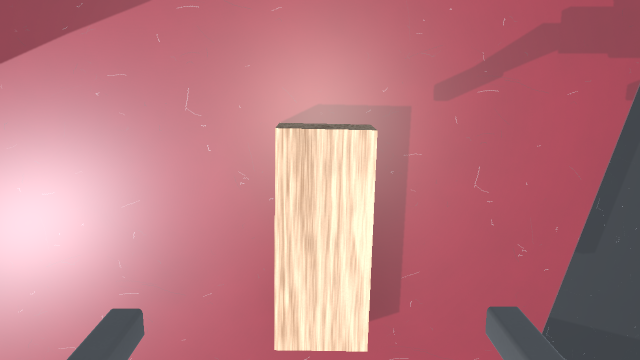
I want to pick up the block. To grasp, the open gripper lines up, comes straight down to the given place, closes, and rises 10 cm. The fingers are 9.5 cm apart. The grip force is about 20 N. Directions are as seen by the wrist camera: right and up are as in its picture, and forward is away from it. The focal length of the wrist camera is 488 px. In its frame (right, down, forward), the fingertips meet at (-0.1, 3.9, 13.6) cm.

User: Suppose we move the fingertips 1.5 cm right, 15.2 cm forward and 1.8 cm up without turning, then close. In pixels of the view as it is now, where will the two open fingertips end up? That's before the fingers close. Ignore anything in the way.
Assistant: (263, 216) and (423, 215)

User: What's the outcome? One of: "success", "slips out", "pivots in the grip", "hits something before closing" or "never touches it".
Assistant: success

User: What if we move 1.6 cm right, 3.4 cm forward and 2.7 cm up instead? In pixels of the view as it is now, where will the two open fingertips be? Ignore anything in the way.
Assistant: (225, 215) and (497, 214)

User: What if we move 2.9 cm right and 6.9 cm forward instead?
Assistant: (273, 274) and (499, 273)

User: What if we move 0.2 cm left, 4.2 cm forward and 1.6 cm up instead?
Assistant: (179, 245) and (440, 244)

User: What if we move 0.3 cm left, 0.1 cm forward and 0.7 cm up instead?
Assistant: (134, 295) and (474, 293)

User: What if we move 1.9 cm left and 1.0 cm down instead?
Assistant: (76, 359) and (418, 356)

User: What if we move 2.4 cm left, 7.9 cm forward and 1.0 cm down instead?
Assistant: (155, 293) and (371, 291)
